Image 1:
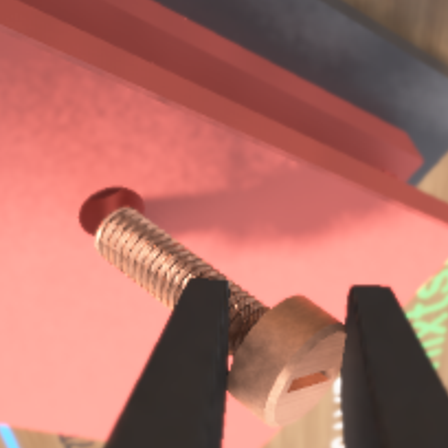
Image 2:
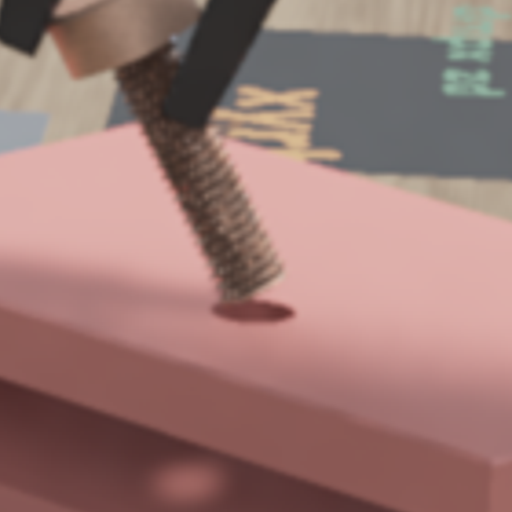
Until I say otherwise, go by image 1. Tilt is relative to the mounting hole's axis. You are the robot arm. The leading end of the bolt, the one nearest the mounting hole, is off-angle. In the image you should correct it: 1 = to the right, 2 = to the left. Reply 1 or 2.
1

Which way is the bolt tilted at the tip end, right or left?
Left

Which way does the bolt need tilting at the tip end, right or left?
Right

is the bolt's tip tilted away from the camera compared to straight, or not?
no

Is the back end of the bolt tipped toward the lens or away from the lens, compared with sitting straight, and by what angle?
Away from the lens, 5°

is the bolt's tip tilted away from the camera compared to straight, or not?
no

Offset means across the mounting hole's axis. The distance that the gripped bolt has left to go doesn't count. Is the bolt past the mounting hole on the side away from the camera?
Yes

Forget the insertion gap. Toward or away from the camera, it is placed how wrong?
Too far away from the camera
